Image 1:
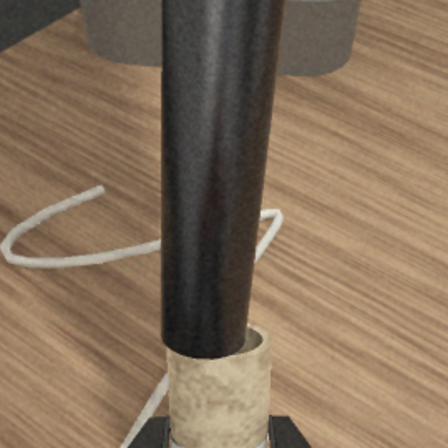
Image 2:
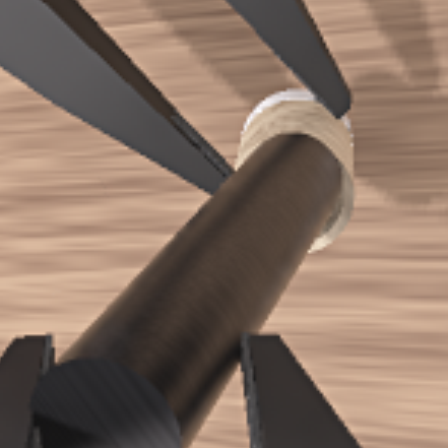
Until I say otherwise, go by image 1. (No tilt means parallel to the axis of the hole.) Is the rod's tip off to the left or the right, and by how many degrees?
The left, 4°

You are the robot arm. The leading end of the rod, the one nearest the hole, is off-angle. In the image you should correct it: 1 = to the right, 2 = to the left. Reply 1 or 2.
1

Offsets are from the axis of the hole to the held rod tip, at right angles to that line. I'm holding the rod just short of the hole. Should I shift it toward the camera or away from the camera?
I should shift it away from the camera.

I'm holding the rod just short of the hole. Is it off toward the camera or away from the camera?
It's off toward the camera.

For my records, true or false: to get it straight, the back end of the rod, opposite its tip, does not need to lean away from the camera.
False

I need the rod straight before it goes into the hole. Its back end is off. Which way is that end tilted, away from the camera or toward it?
Toward the camera.

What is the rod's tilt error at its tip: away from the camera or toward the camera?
The tip is off by 11° away from the camera.

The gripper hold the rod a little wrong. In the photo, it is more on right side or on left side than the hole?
Left side
